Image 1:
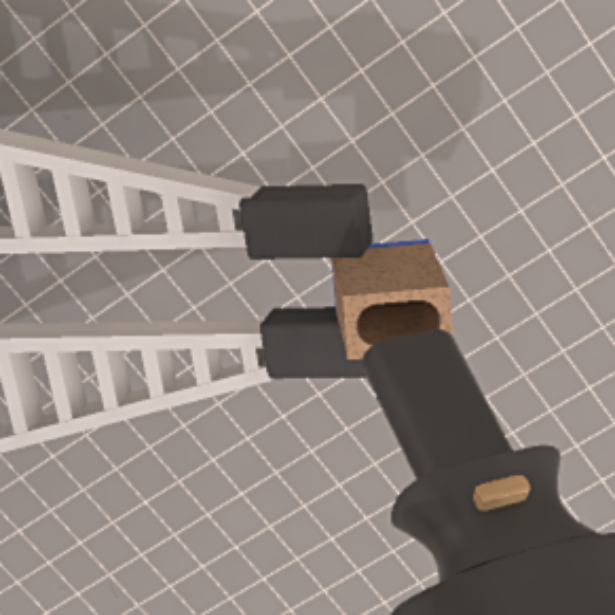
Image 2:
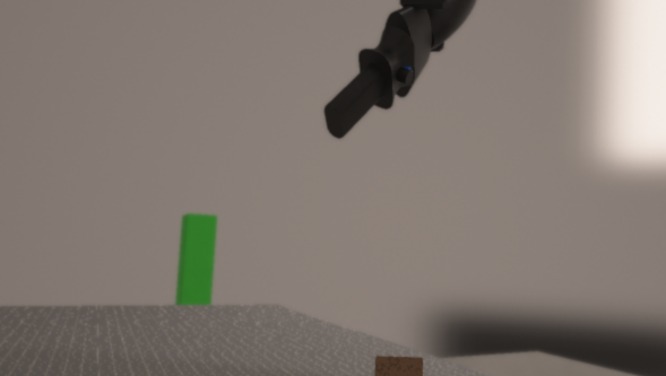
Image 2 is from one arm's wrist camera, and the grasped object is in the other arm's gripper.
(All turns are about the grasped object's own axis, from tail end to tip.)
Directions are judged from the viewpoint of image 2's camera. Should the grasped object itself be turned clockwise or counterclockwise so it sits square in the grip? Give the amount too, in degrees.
clockwise, 15.0 degrees
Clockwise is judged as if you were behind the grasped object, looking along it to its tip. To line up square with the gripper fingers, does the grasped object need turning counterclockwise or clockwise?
counterclockwise
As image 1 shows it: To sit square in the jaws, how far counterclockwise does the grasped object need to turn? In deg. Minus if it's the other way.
+15.0
